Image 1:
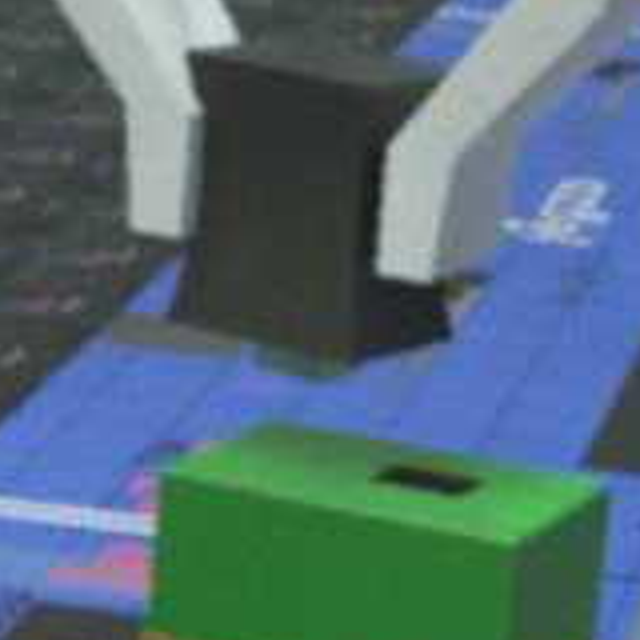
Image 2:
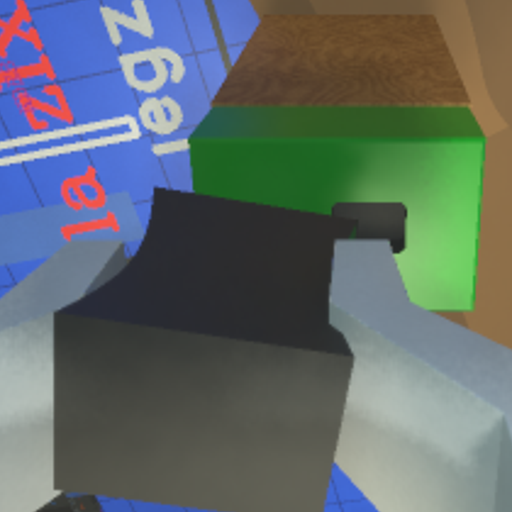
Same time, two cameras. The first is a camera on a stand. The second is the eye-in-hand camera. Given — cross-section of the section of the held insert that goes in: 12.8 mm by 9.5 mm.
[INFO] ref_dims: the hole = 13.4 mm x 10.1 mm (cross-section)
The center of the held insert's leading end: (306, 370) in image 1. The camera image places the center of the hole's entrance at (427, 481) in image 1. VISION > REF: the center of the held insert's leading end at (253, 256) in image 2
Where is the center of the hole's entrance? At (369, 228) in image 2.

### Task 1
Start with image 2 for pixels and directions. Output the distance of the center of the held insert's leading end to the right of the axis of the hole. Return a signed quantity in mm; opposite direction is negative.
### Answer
-19

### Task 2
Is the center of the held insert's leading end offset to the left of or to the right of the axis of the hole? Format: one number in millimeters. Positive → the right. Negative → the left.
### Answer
-19

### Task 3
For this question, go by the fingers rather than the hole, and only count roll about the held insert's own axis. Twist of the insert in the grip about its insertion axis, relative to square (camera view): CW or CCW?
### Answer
CW

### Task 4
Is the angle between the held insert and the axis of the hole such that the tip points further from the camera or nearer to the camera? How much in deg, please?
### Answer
0 degrees

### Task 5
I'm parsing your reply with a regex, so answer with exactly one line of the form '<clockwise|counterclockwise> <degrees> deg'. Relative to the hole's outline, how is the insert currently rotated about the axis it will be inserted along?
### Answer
clockwise 10 deg
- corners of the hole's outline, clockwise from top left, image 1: (366, 480), (397, 463), (488, 482), (459, 498)
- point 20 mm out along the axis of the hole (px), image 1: (441, 334)
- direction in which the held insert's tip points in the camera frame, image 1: [-0.09, 0.98, 0.20]
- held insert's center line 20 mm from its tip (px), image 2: (232, 320)
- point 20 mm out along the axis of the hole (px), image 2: (369, 281)
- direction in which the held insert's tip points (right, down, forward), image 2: [0.00, -0.39, 0.92]
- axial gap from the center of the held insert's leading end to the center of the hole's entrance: 12 mm
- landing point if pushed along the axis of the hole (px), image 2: (263, 227)
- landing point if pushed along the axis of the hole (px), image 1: (299, 455)

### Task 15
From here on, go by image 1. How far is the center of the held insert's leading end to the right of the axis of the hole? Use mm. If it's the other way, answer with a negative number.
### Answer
-17

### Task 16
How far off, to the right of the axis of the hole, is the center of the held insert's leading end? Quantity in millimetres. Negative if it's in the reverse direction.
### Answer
-17
